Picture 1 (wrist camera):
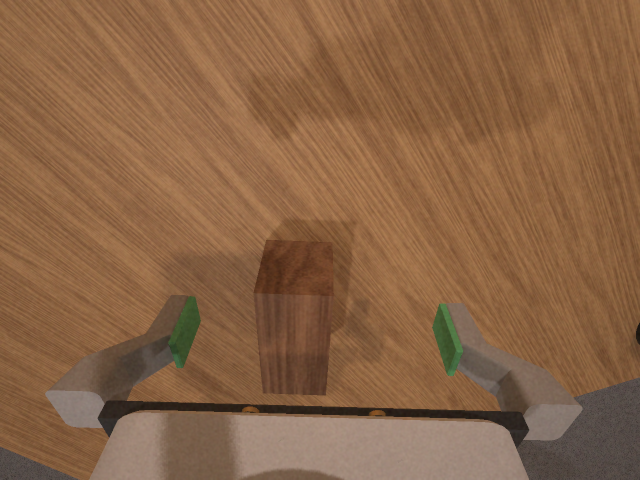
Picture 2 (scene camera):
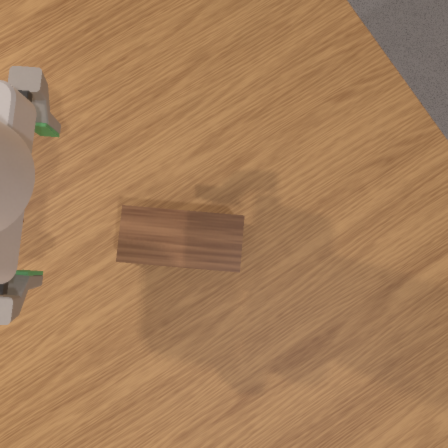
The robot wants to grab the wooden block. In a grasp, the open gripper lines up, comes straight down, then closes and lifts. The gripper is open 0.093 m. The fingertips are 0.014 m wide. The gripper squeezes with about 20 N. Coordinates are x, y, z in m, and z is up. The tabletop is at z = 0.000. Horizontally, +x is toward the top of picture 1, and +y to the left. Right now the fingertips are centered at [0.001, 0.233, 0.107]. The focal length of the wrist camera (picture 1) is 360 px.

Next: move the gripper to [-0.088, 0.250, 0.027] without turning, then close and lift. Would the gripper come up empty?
No.

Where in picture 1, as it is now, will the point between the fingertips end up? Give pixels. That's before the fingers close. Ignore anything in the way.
[296, 317]
